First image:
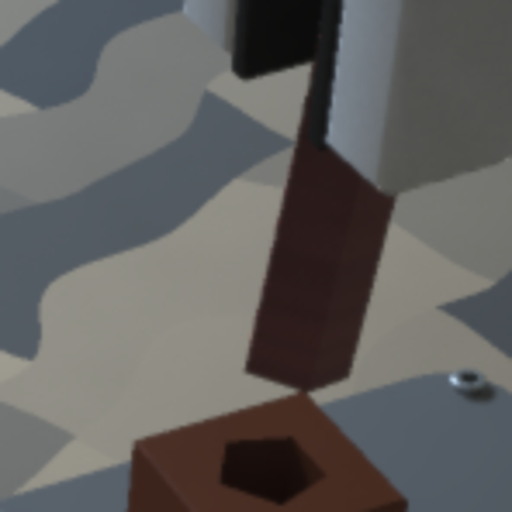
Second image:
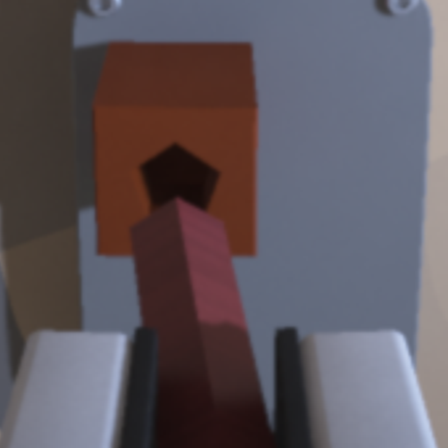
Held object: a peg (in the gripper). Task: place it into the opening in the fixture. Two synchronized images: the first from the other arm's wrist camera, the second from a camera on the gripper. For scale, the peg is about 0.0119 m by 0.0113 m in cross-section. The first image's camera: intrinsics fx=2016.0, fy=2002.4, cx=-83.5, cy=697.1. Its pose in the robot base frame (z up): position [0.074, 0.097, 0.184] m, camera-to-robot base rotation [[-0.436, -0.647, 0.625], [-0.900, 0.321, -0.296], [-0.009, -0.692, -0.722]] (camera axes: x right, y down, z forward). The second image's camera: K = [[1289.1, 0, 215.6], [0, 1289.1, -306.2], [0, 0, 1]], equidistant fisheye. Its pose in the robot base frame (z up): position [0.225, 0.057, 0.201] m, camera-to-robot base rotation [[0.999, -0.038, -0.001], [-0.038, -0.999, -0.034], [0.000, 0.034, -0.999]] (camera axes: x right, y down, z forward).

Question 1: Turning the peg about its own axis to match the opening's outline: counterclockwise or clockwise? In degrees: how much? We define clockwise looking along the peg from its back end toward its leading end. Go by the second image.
0°

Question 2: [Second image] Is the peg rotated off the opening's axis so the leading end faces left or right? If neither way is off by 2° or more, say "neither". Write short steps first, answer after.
Leading end at (176, 236)
30 mm back along its center line: (204, 395)
If it were straight, that would be at (168, 356)
The difference has a component of 39.1 px right
At about 9.37 px/mm, that's 39.1 / 9.37 = 4.2 mm
Its back end leans asin(4.2 / 30) = 8° that way, so its leading end points left
Answer: left

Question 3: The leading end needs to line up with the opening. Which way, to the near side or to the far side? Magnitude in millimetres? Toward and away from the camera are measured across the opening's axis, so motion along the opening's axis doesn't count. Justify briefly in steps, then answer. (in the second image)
The second image: leading end at (176, 236), opening at (175, 185)
The first image: leading end at (292, 367), opening at (269, 468)
Let g be the gap along the axis, d the offset away from the second image's camera, and s the offset to the right in the second image
s ≈ 0.6 mm
In the second image it looks 6.7 mm out along the axis: 0.4 g + 0.91 d = 6.7
In the first image it looks 11.2 mm out along the axis: 0.78 g + 0.33 d + 0.54 s = 11.2
Solving: g = 13.3 mm, d = 1.5 mm
Answer: near side, 1.5 mm

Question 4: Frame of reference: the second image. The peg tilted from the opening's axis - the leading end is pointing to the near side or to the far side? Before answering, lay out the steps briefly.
If it were straight, the peg would be seen about 26° from end-on
It's seen about 37° from end-on
Its back end leans 37 - 26 = 11° to the far side, so its leading end points to the near side
Answer: near side
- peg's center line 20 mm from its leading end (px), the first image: (334, 193)
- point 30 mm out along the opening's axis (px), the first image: (303, 244)
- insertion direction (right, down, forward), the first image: [0.01, 0.69, 0.72]
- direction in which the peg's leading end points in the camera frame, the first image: [-0.11, 0.81, 0.57]
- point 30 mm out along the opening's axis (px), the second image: (167, 287)
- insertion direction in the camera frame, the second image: [0.00, -0.03, 1.00]
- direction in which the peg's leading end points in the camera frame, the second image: [-0.13, -0.22, 0.97]
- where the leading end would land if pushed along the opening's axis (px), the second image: (179, 194)
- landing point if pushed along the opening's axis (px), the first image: (277, 462)

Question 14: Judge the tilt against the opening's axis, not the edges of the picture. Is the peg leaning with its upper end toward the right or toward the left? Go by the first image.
Its upper end is leaning toward the right.

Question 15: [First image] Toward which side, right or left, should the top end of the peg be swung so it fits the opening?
left
